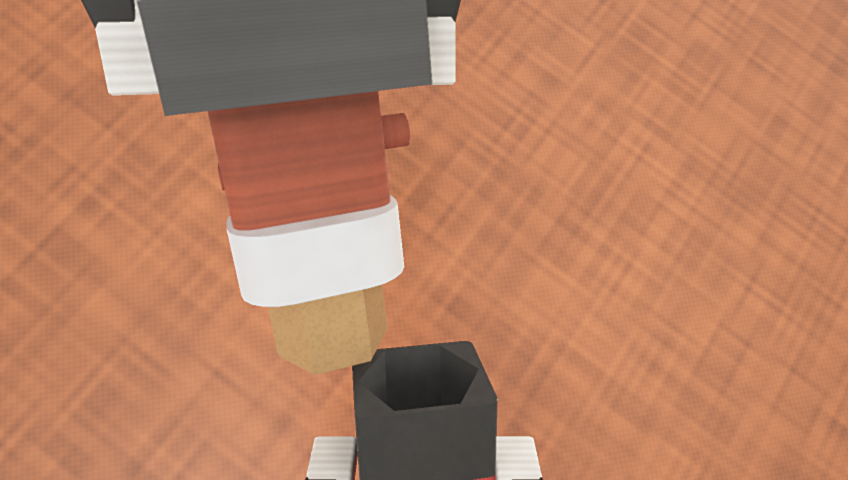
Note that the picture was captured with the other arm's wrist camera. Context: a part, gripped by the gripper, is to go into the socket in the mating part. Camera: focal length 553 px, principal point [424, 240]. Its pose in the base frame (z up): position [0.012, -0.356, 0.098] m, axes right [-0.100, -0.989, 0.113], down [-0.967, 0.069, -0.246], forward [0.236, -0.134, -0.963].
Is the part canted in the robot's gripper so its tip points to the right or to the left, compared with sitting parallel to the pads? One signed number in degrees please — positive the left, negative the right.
-4
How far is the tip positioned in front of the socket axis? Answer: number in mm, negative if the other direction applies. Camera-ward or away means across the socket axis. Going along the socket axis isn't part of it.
-7
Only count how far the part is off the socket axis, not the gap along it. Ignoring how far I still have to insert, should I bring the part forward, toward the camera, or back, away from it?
I should bring it forward.
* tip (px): [334, 344]
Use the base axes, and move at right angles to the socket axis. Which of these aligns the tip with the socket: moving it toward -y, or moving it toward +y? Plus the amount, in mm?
-y, 19 mm
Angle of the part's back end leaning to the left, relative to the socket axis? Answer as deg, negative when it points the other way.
4
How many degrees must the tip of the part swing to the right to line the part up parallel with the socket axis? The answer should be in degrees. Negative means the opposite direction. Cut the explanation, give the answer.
-4
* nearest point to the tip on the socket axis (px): [418, 353]
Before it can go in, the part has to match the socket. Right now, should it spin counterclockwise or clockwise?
clockwise
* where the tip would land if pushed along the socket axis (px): [336, 365]
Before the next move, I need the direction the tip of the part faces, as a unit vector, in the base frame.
[-0.83, -0.07, -0.55]
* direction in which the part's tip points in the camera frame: [0.09, 0.93, 0.35]
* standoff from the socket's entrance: 6 mm
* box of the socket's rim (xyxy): [361, 346, 477, 410]
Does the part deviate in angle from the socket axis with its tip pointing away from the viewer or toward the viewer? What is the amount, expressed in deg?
0 degrees
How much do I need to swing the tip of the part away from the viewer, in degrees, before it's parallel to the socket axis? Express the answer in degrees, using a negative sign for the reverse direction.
0
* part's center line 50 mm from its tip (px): [300, 137]
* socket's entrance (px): [419, 375]
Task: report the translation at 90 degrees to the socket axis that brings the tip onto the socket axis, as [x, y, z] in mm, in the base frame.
[-4.2, -19.4, 6.4]
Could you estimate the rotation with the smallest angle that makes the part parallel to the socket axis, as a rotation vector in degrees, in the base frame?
[2, 0, -3]
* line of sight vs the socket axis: 57 degrees
